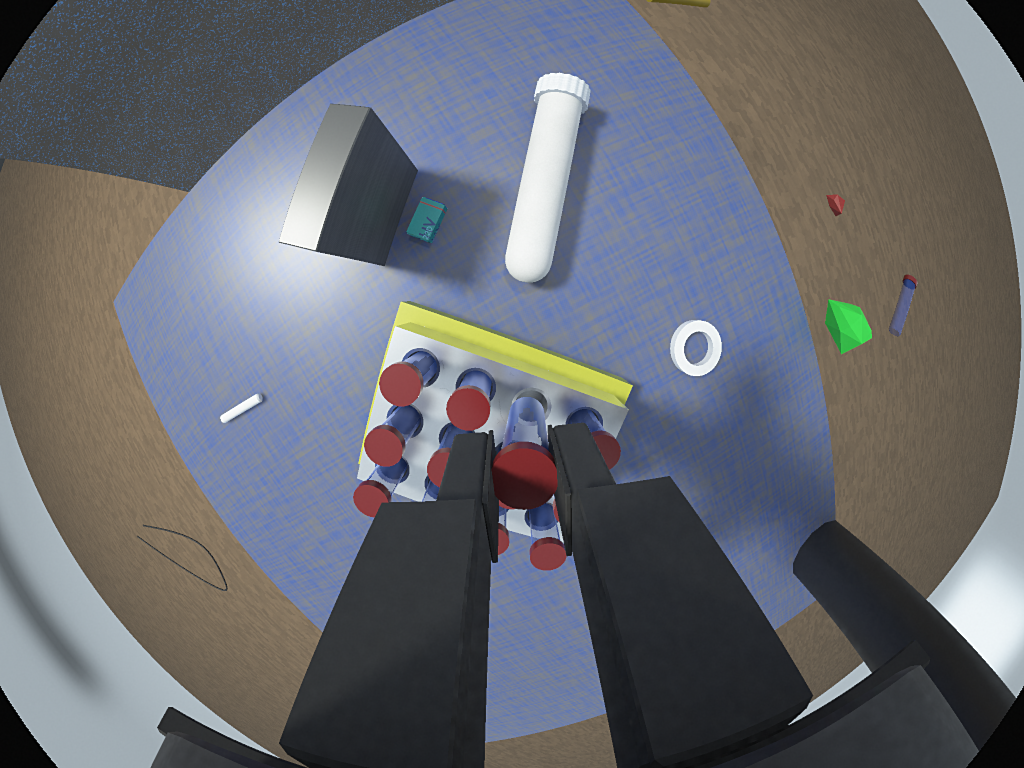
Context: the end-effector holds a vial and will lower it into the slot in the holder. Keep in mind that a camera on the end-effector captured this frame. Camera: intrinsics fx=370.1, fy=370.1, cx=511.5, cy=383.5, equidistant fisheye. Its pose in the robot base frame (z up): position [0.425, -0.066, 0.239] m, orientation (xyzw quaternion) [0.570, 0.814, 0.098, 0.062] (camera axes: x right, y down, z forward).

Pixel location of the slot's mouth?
(531, 407)
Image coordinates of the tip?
(526, 413)
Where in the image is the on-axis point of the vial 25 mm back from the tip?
(526, 431)
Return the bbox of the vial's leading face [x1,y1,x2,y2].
[511, 398, 542, 428]
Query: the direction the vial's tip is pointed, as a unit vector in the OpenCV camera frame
[0.05, -0.19, 0.98]
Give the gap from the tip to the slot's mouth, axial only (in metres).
0.0276
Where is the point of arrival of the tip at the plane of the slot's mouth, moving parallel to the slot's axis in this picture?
(524, 396)
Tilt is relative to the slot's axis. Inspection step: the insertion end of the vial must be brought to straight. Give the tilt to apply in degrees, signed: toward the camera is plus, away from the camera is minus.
3°
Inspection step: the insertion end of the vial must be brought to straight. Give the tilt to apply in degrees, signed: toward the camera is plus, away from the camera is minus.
3°
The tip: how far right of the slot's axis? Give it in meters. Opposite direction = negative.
-0.0026
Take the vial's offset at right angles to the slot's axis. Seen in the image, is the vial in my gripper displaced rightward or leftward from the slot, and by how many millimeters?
Leftward, 2.6 mm
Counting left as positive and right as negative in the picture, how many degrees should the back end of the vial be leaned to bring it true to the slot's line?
-3°
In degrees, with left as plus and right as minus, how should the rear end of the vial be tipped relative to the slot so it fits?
-3°
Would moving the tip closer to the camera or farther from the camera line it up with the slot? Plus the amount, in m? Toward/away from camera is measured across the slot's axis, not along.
0.0063 m farther
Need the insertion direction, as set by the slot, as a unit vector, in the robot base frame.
[0.00, 0.00, -1.00]
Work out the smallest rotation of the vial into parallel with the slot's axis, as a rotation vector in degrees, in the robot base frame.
[-4, 1, 0]
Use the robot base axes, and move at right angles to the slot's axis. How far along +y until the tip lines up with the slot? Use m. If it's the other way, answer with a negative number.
0.0055
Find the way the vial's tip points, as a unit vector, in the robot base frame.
[0.02, 0.07, -1.00]
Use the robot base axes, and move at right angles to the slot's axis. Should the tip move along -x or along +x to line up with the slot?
+x
